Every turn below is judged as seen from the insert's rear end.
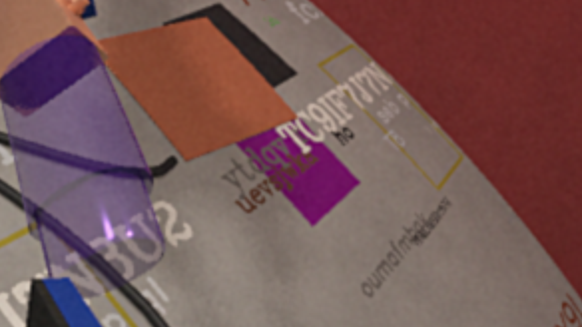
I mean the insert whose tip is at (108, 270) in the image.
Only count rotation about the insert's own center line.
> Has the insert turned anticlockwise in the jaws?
no
